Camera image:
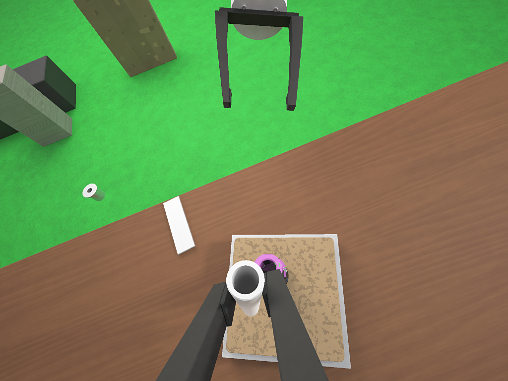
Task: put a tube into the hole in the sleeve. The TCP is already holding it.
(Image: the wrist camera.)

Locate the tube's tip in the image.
x=250, y=307
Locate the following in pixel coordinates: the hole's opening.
x=267, y=268
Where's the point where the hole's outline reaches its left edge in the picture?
x=258, y=268
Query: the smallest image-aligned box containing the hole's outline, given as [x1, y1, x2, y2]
[258, 259, 276, 277]
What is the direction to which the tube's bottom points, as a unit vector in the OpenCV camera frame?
[0.00, 0.48, 0.87]
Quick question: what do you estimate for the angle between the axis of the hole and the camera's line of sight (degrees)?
11
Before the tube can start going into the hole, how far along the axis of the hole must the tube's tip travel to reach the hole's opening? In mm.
Hard to tell from nearly end-on: about 0 to 13 mm. A look from the side would help.
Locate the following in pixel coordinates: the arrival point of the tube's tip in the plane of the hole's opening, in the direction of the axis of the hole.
x=252, y=307
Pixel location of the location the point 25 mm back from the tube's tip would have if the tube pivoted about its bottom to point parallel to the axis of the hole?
x=243, y=307
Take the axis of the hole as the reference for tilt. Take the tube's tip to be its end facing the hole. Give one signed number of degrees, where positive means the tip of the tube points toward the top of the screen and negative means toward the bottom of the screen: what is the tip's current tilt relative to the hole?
-3
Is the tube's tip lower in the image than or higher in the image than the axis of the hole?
lower
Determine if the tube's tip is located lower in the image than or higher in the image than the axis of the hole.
lower
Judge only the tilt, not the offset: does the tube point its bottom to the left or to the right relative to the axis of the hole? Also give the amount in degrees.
10° left
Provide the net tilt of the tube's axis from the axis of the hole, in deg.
11
